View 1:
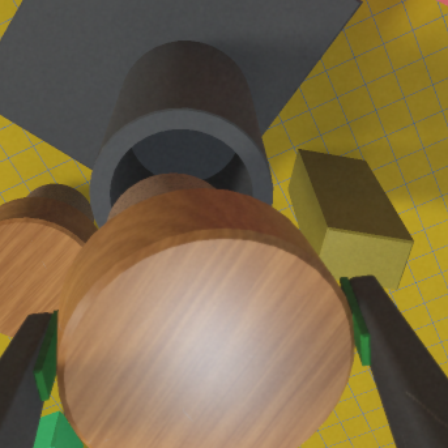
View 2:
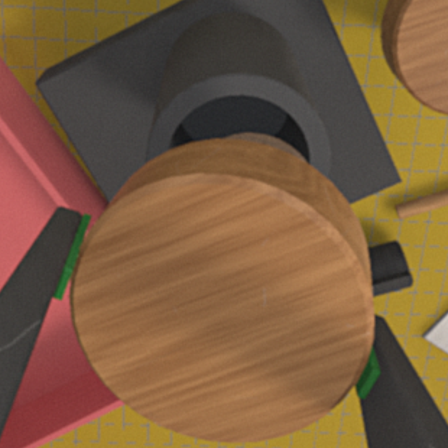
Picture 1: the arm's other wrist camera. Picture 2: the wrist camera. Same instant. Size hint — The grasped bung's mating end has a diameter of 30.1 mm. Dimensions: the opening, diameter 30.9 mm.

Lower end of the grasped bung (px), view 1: [170, 234]
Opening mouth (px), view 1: [181, 197]
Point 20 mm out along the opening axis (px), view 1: [179, 240]
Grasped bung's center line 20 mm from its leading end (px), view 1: [185, 283]
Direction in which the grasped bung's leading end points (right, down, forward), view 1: [-0.16, -0.37, 0.92]
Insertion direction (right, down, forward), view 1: [0.00, -0.41, 0.91]
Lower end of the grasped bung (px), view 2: [251, 195]
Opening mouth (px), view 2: [238, 163]
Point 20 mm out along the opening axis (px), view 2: [241, 205]
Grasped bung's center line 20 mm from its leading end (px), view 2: [238, 241]
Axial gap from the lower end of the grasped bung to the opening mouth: 16 mm
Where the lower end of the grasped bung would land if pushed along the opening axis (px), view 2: [248, 164]
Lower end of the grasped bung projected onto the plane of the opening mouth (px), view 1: [172, 201]

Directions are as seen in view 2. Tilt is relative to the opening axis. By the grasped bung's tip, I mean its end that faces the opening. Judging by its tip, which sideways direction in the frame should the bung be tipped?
Left

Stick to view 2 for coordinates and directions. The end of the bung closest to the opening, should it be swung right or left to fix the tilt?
It should be swung left.

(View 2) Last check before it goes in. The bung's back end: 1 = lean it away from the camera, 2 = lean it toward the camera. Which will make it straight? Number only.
1

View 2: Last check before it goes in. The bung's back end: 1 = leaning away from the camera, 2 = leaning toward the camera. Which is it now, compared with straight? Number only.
2

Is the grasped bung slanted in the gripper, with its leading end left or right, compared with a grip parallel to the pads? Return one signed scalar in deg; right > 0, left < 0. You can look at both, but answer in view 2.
10

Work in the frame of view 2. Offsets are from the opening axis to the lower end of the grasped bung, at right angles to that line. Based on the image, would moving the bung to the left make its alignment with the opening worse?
No
